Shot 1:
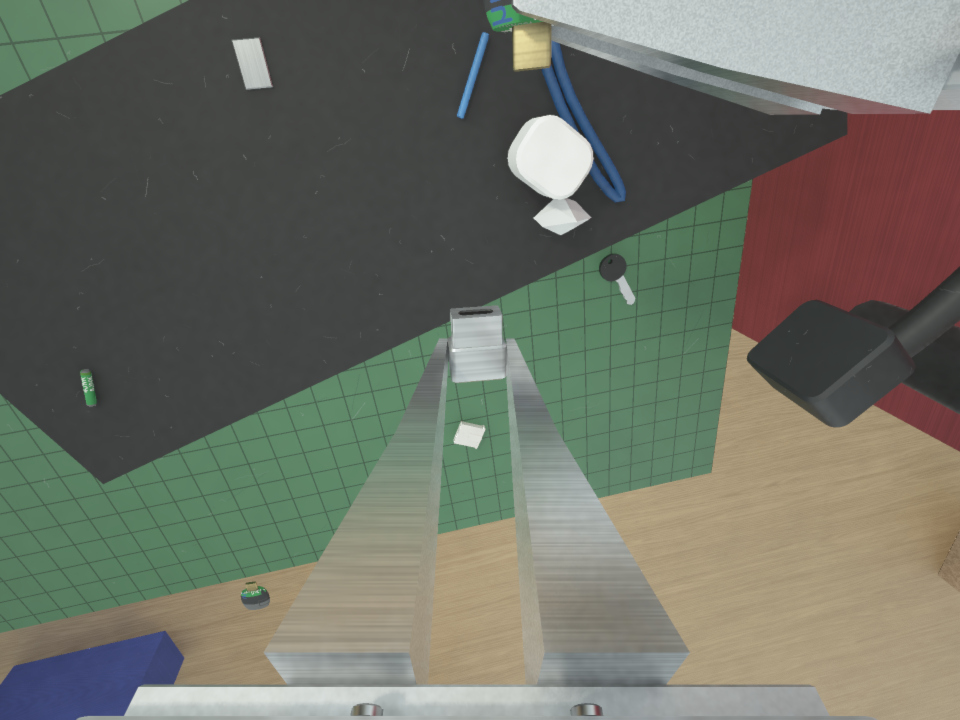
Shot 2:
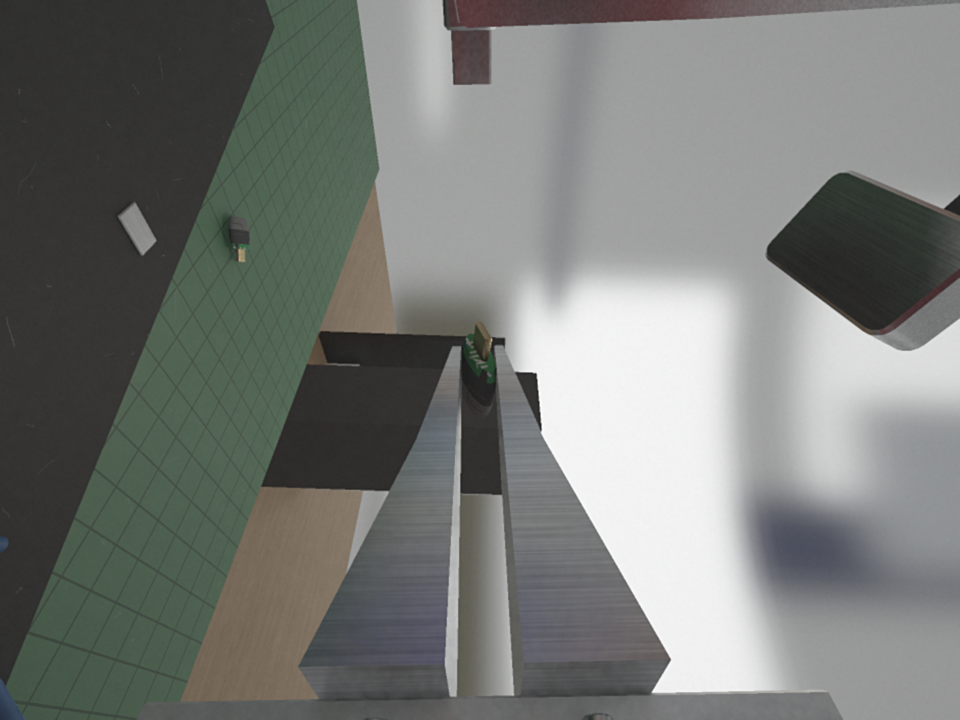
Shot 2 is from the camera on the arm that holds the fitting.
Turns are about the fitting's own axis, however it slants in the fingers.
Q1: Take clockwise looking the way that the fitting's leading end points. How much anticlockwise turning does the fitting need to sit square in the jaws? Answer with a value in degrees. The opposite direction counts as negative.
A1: 21
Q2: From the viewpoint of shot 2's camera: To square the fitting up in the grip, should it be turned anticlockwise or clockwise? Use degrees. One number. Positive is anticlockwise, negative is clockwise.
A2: -21
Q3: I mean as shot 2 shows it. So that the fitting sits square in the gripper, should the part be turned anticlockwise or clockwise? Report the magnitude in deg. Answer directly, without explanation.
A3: 21° clockwise
